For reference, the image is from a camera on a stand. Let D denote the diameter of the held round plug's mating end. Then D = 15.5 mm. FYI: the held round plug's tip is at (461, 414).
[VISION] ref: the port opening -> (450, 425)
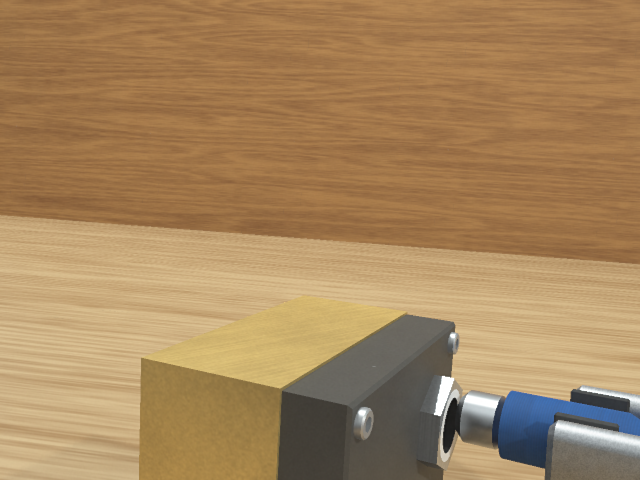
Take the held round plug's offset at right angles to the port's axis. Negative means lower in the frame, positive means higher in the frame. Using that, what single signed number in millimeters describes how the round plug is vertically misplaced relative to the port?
+4 mm
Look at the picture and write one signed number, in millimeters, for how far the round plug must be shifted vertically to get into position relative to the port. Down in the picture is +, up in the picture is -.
+4 mm
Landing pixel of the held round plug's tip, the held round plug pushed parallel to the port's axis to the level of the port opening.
(456, 413)
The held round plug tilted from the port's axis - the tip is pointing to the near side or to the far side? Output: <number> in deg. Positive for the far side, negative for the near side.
5
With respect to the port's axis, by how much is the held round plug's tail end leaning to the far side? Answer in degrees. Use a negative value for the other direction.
-5
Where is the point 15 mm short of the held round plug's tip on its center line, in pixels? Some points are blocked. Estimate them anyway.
(511, 425)
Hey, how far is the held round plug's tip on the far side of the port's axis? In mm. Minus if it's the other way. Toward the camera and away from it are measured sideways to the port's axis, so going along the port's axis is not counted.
5
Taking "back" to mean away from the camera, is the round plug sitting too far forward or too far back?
too far back
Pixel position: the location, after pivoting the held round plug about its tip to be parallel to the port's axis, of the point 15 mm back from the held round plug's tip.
(512, 425)
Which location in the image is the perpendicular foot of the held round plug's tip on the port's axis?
(455, 426)
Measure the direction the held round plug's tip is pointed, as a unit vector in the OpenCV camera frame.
[-0.86, -0.09, 0.49]
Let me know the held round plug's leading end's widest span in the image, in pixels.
37
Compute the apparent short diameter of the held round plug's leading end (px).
11
